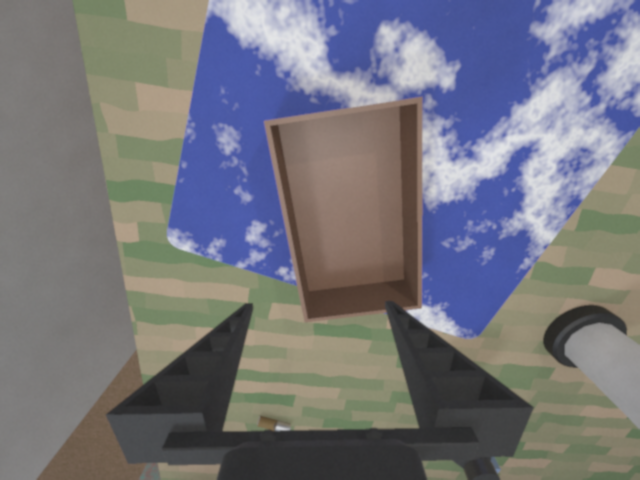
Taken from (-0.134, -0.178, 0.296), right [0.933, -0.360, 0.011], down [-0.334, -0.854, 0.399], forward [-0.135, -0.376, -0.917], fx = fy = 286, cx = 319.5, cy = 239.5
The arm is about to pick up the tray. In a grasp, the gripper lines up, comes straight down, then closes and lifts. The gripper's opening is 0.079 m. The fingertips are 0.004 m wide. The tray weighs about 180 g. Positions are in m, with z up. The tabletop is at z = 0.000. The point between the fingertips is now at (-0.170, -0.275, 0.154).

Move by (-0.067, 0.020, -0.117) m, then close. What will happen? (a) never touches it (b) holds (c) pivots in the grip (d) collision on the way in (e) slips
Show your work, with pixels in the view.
Open fingertips: (206, 237) and (287, 236)
Their height above the table: 0.038 m
Way in: a finger hits the tray at (288, 241).
Answer: d

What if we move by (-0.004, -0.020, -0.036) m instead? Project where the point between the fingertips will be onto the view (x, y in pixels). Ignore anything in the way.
(323, 297)

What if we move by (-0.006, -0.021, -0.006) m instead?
(321, 326)

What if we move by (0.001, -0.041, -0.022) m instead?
(340, 329)

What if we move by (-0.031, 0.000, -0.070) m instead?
(283, 265)

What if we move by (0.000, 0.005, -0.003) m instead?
(316, 296)

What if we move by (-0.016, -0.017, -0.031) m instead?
(306, 304)

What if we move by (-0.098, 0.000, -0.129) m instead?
(232, 258)

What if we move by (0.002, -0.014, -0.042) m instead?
(328, 284)
